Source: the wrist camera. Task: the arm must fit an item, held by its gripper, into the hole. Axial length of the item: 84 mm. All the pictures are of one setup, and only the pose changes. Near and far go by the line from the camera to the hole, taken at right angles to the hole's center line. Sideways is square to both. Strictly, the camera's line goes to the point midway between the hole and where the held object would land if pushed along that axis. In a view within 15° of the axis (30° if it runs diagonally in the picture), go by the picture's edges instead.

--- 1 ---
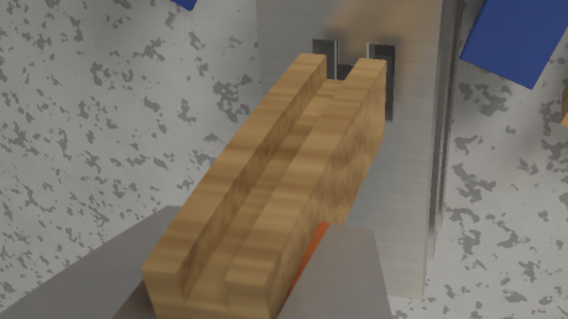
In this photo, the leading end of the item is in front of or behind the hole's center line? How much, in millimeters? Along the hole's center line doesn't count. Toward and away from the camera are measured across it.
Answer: 0.0 mm

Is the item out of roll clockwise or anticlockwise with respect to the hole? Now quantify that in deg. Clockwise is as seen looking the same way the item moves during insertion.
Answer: 0°

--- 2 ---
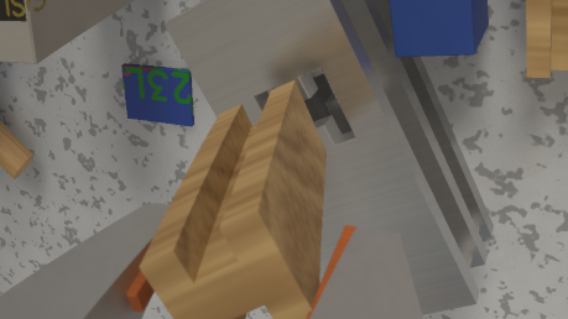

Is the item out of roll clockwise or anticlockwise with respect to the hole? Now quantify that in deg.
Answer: Clockwise, 4°

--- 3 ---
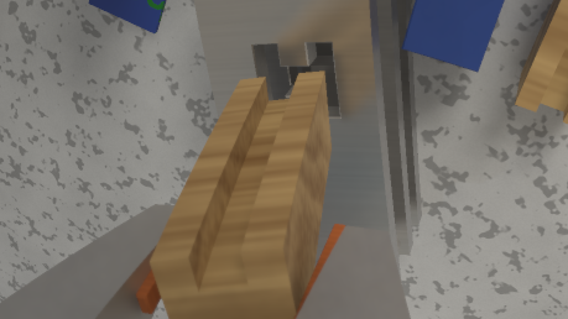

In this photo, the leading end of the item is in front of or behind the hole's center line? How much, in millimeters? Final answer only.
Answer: Behind, 3.7 mm

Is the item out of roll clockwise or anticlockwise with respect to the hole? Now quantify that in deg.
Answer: Clockwise, 1°

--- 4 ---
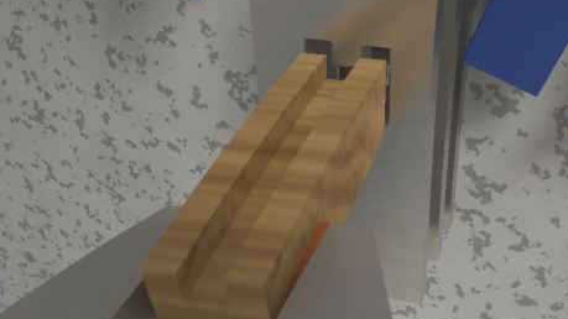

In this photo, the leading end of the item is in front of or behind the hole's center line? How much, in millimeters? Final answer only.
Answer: Behind, 2.2 mm

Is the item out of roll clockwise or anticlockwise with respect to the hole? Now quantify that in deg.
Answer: 0°

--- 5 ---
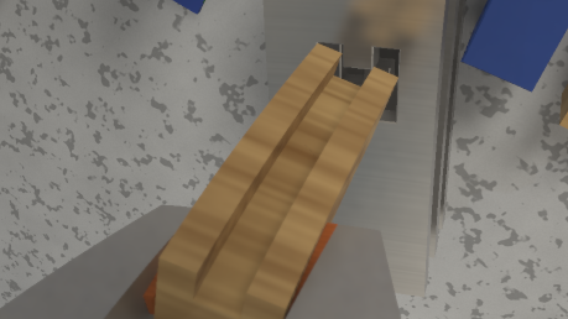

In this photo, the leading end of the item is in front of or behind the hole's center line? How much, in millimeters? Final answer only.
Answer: In front, 2.7 mm

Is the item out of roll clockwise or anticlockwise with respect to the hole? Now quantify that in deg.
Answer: Clockwise, 19°

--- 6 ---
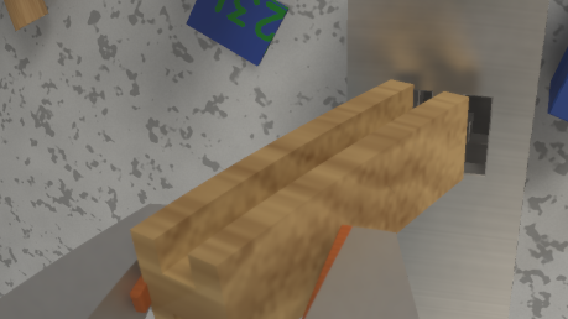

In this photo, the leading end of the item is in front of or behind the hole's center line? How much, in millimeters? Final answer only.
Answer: In front, 2.7 mm

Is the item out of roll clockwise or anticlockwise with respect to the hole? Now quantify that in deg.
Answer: 0°
